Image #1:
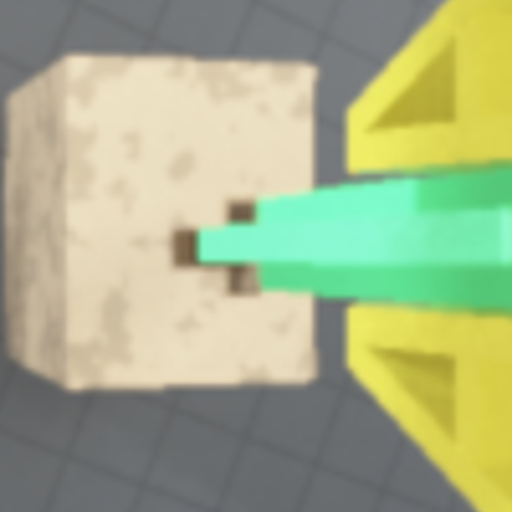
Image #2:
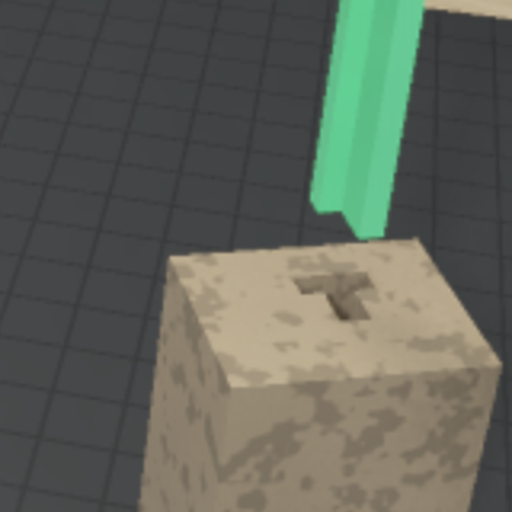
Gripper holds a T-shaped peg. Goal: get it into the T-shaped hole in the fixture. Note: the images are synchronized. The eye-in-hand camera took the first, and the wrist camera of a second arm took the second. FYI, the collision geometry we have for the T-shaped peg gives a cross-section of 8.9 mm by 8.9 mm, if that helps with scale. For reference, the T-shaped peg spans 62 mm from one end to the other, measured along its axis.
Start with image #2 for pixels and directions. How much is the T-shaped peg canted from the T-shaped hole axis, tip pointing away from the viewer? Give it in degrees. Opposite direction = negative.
0.2

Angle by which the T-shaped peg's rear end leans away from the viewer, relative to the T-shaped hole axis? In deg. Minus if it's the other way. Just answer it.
-0.2

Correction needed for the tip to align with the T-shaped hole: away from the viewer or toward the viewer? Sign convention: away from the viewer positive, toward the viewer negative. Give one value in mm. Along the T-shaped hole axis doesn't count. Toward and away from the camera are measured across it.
1.2

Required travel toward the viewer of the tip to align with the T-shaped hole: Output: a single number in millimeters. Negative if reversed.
-1.2
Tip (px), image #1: (242,244)
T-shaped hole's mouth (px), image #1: (218,249)
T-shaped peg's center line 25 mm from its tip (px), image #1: (338,242)
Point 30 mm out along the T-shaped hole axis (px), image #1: (320,250)
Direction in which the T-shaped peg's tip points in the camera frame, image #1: [-0.43, 0.01, 0.90]
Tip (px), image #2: (357,219)
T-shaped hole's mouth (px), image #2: (343,294)
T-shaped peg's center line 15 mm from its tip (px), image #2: (374,113)
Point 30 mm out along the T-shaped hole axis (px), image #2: (380,85)
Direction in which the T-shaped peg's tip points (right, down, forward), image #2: [-0.03, 0.86, 0.51]
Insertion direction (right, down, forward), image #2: [-0.03, 0.86, 0.51]
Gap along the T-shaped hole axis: 12.0 mm
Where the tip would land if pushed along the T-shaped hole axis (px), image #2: (342,299)
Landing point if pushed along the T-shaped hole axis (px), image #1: (208,244)

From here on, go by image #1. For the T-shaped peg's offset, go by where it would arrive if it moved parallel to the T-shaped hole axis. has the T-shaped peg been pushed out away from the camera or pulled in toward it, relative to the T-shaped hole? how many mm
pulled in toward the camera, 1.1 mm
